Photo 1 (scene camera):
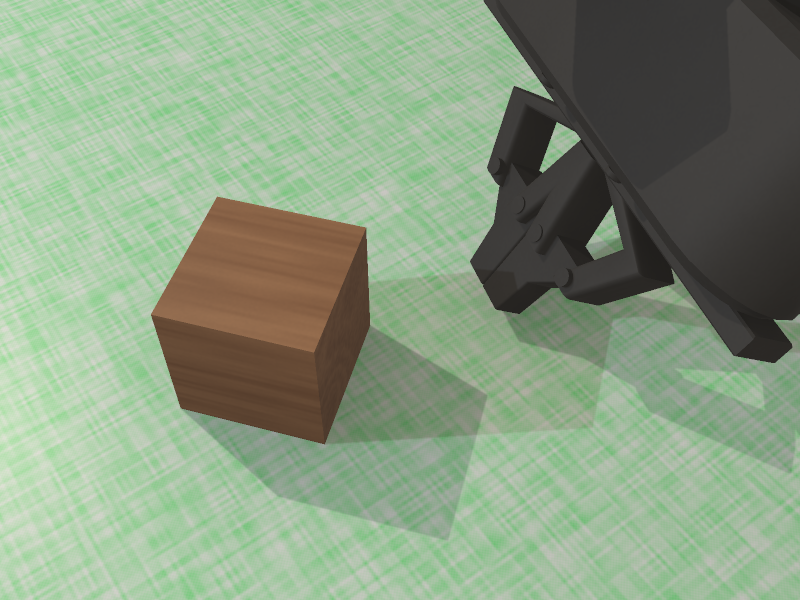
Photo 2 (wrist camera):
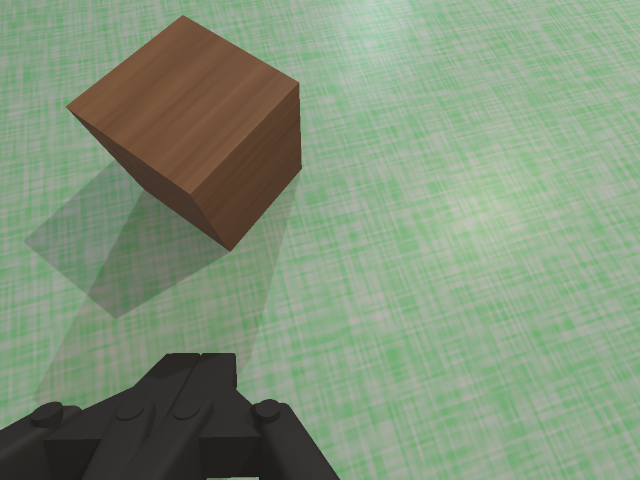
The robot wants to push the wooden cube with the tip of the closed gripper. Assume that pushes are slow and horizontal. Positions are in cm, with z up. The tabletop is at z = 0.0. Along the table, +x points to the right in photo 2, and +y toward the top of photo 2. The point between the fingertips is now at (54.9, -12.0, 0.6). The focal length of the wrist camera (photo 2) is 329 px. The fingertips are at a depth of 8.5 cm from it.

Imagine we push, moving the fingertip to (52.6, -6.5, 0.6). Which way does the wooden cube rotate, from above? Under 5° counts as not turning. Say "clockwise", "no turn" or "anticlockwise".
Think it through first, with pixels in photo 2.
The push goes from (201, 368) to (150, 180).
In photo 2, it goes mostly up.
The center of mass is at (208, 144). Projected to the push's height, it's at (220, 169).
The push's line passes left of the center of mass.
Pushing up, left of the center of mass, turns it clockwise.
Answer: clockwise
